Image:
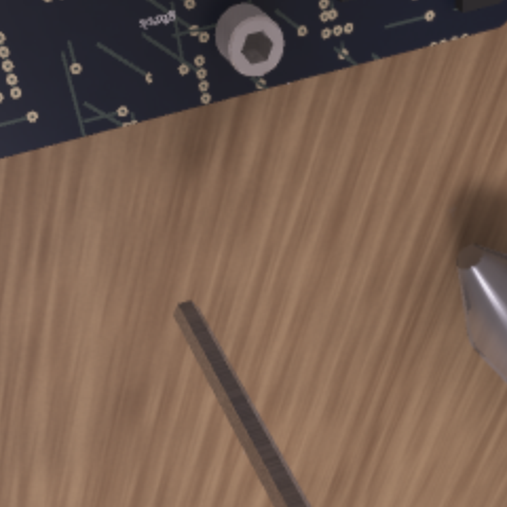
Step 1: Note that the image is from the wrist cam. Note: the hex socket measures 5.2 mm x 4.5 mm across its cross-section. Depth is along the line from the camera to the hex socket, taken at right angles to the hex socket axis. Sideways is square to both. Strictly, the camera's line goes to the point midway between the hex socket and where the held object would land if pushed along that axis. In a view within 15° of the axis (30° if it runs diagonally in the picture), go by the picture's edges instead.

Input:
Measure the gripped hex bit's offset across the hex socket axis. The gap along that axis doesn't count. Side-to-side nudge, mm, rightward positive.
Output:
33.5 mm
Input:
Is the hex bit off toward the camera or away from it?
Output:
away
